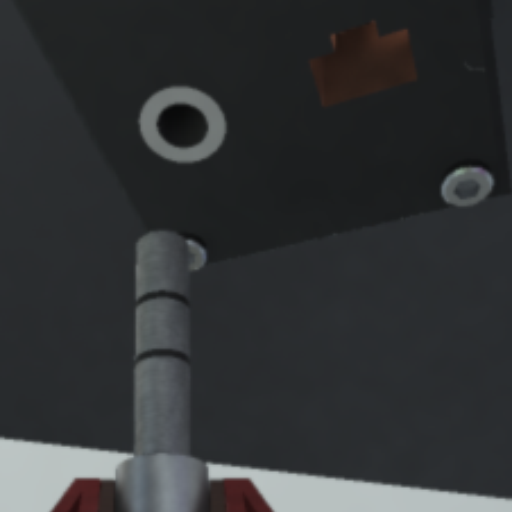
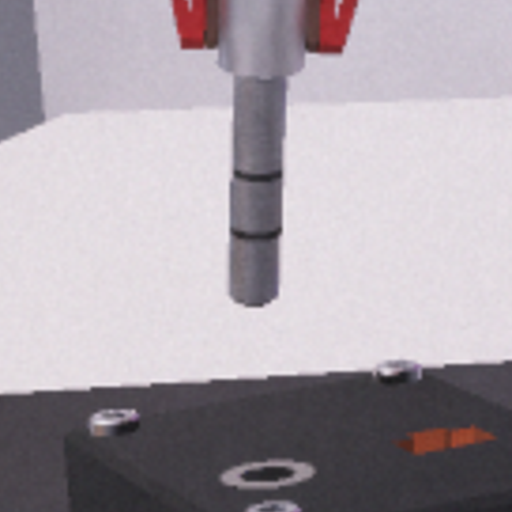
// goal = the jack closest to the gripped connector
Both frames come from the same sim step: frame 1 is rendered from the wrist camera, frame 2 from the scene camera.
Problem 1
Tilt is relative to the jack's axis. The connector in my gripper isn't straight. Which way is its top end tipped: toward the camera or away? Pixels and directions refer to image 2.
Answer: Toward the camera.

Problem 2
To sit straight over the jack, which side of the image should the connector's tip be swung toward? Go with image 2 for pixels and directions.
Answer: Right

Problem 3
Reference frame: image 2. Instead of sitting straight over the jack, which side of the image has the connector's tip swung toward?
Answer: Left

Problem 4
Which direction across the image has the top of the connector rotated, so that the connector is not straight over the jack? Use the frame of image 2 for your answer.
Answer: Right
